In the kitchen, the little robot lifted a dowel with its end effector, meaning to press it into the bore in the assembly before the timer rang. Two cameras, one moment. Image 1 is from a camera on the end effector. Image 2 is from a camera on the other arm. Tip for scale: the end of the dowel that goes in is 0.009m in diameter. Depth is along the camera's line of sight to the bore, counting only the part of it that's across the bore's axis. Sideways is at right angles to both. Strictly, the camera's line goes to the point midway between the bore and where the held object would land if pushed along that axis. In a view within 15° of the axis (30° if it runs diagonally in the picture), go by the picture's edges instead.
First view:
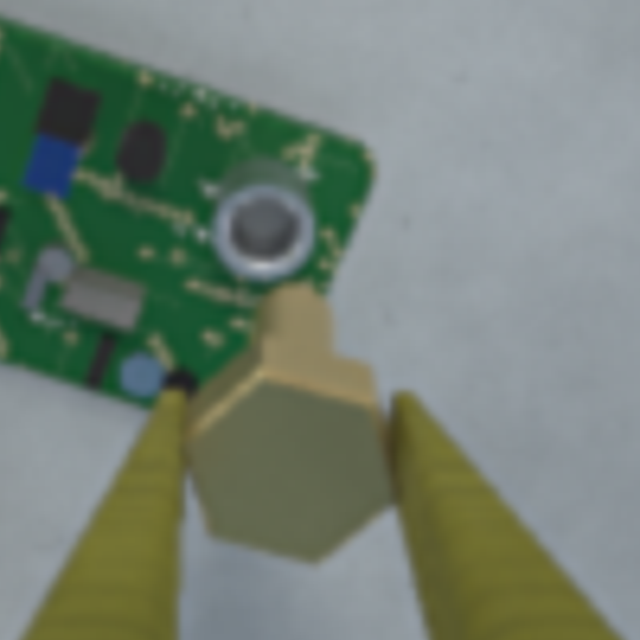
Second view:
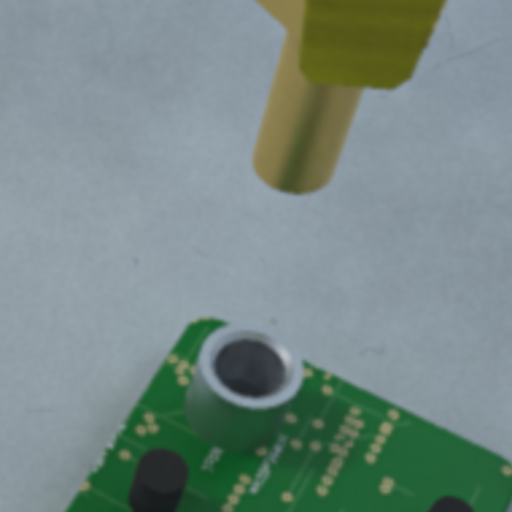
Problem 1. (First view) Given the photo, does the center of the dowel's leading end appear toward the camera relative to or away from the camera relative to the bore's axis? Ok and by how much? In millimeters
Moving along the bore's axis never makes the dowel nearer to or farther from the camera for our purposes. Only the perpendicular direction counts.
Toward, 2.9 mm
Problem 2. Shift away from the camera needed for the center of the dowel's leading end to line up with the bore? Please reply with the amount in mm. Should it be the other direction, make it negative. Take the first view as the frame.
2.9
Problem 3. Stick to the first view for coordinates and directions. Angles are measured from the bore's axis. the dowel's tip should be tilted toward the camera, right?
yes
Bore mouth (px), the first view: (264, 232)
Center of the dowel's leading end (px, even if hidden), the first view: (293, 318)
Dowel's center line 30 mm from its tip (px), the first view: (290, 461)
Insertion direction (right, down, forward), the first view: [0.02, -0.34, 0.94]
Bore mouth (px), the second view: (251, 364)
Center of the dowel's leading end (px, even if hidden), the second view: (291, 169)
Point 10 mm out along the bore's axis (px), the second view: (270, 315)
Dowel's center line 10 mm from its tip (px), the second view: (312, 101)
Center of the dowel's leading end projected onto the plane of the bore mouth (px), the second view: (230, 342)
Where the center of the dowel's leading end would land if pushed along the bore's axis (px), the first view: (286, 211)
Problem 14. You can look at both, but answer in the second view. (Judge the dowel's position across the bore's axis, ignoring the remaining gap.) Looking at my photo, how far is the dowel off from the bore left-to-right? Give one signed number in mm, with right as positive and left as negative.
-3.5 mm
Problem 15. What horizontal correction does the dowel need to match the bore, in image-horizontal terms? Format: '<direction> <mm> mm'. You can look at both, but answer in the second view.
right 3.5 mm
